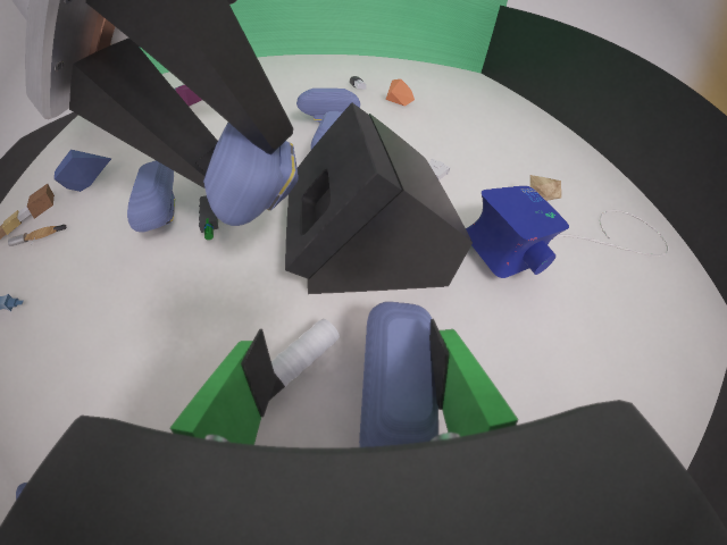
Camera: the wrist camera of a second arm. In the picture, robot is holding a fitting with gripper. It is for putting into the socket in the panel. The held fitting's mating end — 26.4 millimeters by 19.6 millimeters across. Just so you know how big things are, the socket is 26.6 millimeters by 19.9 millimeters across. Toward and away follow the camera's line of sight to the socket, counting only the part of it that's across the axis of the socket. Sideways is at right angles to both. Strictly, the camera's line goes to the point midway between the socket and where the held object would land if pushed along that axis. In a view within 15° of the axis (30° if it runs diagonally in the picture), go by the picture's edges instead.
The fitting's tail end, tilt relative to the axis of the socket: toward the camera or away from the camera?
Toward
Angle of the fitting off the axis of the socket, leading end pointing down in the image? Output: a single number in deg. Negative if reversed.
-3
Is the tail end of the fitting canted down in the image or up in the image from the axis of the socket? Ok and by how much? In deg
Down, 3°
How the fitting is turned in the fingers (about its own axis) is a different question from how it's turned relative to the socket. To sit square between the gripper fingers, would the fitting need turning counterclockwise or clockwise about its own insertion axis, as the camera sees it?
Clockwise
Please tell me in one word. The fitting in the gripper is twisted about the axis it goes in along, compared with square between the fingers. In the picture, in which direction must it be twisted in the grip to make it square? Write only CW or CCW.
CW
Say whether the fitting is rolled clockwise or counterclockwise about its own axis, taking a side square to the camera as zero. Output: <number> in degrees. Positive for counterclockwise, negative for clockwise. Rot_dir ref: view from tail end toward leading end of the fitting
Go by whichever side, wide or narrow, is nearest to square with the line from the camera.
-29
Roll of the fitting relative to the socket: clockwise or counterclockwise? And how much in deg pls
Counterclockwise, 3°
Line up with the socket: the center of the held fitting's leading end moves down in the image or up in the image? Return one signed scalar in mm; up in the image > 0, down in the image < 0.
-3
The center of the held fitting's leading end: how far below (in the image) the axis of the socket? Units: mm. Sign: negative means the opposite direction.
-3
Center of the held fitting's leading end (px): (291, 180)
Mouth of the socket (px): (313, 200)
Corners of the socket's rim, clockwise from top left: (326, 167), (330, 205), (300, 238), (301, 197)
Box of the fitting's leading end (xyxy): [285, 164, 298, 197]
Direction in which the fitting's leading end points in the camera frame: [0.74, 0.25, 0.62]
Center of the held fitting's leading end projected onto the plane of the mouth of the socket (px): (317, 193)
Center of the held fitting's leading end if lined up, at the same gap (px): (288, 187)
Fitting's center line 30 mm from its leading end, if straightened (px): (224, 146)
